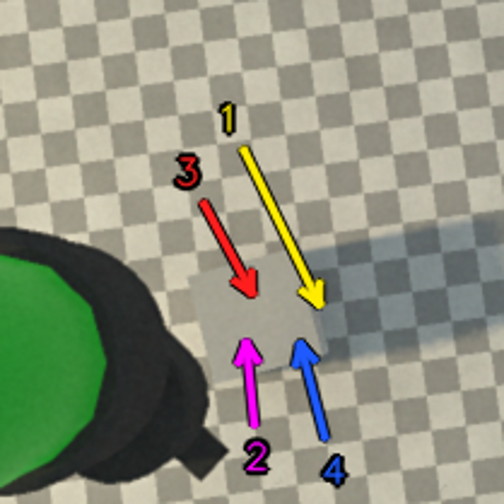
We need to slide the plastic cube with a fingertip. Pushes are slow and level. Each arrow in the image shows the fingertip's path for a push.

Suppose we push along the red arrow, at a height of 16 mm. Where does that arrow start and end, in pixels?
From [203, 203] to [252, 293]

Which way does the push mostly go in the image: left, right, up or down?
down

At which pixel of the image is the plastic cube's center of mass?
[260, 315]

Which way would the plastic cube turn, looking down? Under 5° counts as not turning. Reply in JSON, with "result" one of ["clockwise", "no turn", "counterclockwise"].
{"result": "no turn"}
